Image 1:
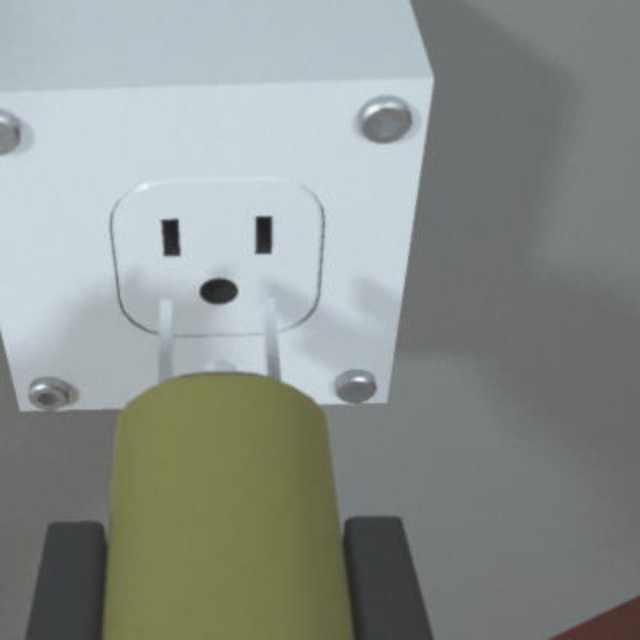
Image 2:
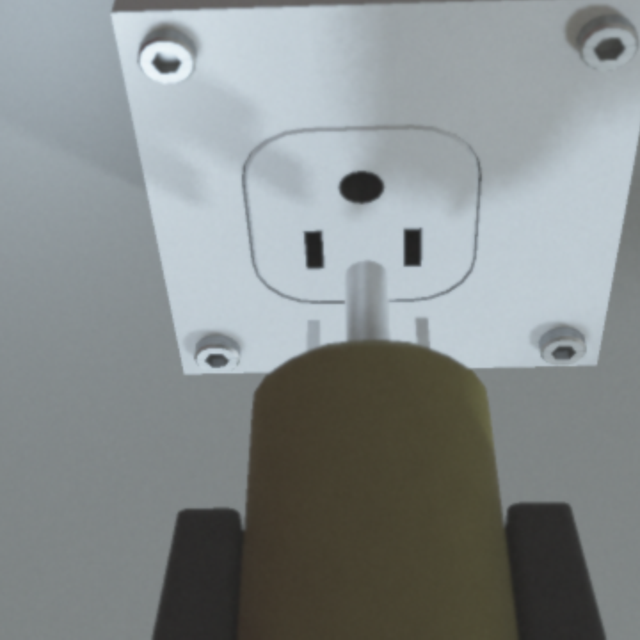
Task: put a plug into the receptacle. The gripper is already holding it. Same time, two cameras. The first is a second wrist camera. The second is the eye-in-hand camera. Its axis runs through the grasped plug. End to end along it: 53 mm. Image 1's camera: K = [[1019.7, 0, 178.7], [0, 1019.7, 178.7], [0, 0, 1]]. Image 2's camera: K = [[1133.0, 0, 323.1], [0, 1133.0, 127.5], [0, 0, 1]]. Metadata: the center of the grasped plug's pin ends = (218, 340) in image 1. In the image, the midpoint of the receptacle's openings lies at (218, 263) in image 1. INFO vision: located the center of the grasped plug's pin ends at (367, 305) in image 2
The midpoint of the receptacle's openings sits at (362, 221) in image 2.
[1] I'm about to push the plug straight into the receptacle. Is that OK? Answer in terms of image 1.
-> Yes. It's lined up and straight, so guide it straight in.
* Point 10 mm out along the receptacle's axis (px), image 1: (219, 316)
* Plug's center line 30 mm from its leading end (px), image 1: (224, 555)
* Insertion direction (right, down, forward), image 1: [0.01, -0.65, 0.76]
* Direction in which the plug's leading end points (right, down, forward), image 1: [0.01, -0.65, 0.76]
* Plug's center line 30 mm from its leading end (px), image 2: (374, 544)
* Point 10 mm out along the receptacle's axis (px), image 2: (364, 281)
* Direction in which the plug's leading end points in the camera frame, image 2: [0.01, -0.65, 0.76]
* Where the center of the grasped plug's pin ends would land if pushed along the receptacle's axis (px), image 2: (364, 220)
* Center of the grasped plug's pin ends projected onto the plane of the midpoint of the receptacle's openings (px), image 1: (216, 263)
